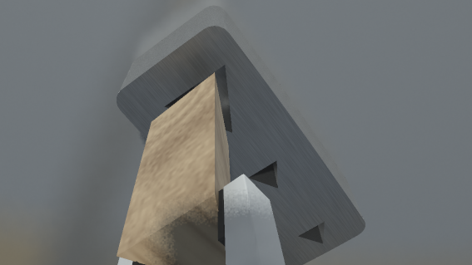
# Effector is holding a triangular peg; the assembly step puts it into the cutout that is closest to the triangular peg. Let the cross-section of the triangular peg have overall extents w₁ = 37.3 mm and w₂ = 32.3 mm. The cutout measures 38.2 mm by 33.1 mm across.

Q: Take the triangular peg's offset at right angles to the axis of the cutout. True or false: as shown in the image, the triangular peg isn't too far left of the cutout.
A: False

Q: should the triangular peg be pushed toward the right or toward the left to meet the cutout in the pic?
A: toward the right

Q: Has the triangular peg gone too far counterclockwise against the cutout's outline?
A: Yes

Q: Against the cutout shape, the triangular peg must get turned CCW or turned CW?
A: CW

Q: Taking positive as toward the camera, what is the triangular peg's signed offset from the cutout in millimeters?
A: +5.9 mm

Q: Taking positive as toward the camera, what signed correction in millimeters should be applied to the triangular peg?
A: -5.9 mm

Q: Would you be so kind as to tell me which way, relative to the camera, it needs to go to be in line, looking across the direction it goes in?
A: Away from the camera
